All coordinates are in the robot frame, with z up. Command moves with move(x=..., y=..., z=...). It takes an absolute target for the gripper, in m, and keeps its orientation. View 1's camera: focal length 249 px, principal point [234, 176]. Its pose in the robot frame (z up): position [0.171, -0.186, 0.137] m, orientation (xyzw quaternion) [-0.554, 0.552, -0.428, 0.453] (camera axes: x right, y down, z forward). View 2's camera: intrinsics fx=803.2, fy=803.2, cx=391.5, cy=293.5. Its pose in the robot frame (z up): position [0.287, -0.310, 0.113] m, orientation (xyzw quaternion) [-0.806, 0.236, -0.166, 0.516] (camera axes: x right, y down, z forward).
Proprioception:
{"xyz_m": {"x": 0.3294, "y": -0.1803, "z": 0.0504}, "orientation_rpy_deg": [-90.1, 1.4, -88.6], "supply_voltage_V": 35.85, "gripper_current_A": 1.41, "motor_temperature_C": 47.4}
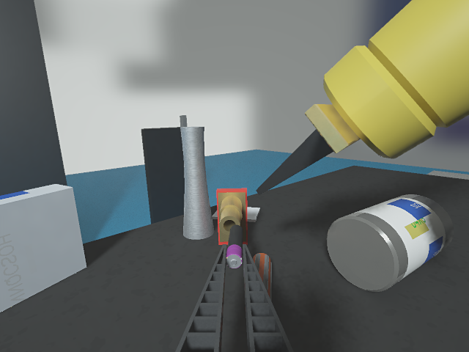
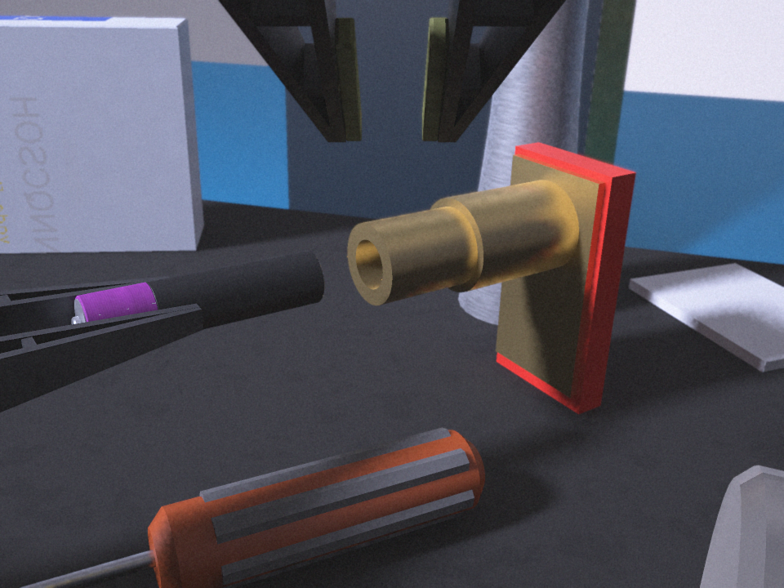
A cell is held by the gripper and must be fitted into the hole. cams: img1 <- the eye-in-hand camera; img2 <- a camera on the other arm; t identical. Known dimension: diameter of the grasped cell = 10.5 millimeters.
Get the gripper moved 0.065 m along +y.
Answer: move(x=0.3294, y=-0.1153, z=0.0504)

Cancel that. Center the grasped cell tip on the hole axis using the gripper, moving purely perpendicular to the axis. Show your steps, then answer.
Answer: Now at {"x": 0.3294, "y": -0.1803, "z": 0.0504}
Move by {"x": 0.0000, "y": 0.0063, "z": -0.0032}
x: 0.3294 + 0.0000 = 0.3294
y: -0.1803 + 0.0063 = -0.1740
z: 0.0504 - 0.0032 = 0.0472
Answer: move(x=0.3294, y=-0.1740, z=0.0472)
